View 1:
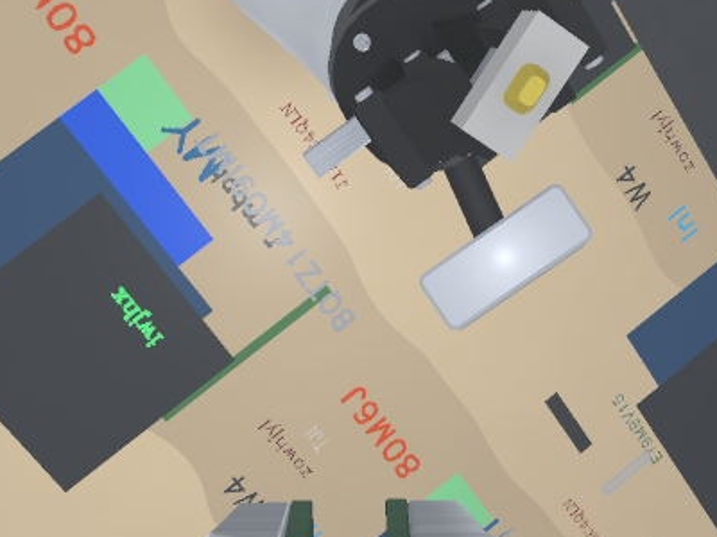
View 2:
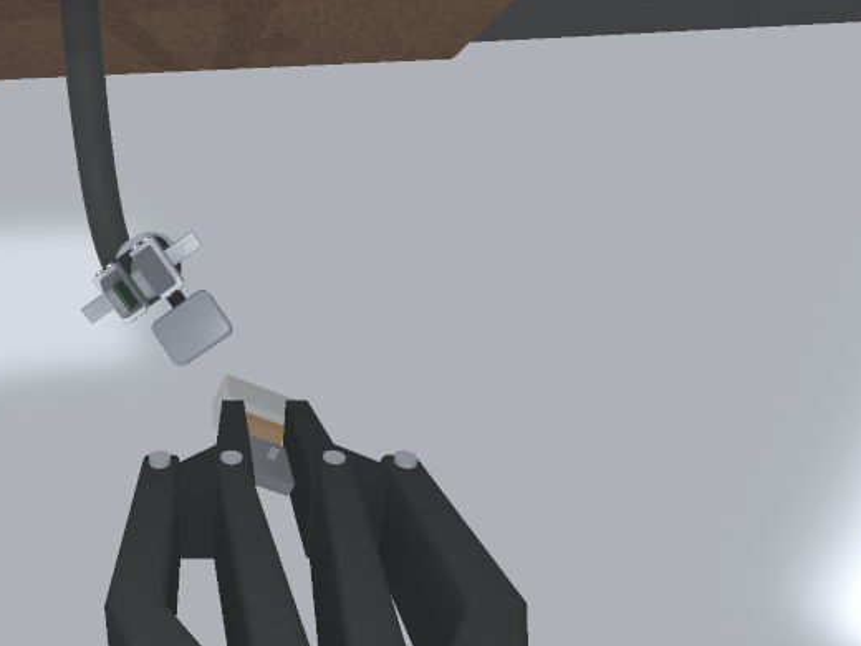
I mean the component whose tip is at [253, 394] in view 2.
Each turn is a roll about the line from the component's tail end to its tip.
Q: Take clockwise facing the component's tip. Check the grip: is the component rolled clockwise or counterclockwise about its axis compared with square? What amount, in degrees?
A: counterclockwise, 22 deg
